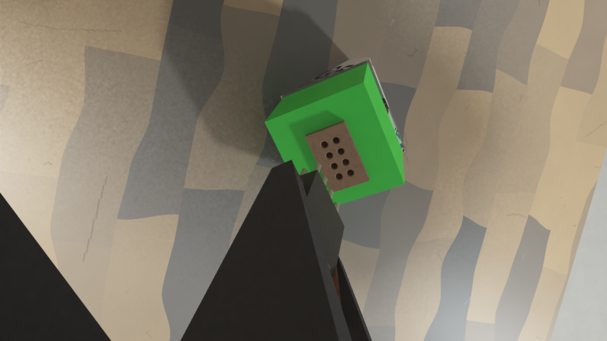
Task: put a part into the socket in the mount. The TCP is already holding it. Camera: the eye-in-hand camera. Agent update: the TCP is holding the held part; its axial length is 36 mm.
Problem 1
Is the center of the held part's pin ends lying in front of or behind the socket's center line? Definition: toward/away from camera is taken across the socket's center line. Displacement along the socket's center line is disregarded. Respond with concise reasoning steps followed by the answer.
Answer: Tip at [320, 187], socket at [337, 159]
Gap along the axis ≈ 34.2 mm
Pushed straight in, it lands at [332, 149]
Its miss has a component of 7.5 px toward the viewer
Scale that way ≈ 2.26 px/mm
Offset = 7.5 / 2.26 = 3.3 mm
So: in front
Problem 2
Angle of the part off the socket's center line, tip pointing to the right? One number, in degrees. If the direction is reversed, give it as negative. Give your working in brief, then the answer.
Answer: Tip at [320, 187]
10 mm back along its center line: [315, 202]
If it were straight, that would be at [316, 202]
The difference has a component of 0.5 px to the left
At about 3.16 px/mm, that's 0.5 / 3.16 = 0.2 mm
Its back end leans asin(0.2 / 10) = 1° that way, so its tip points to the right
So: 1
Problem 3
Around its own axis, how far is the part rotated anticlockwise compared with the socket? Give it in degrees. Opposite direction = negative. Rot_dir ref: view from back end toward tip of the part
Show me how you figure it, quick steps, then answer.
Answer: Across its tip, its midline runs from [311, 190] to [329, 184]
Matched to the socket, that would run from [311, 190] to [329, 184]
So it's rolled about 0°
So: 0
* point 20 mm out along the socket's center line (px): [331, 180]
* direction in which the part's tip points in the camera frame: [0.19, -0.42, 0.89]
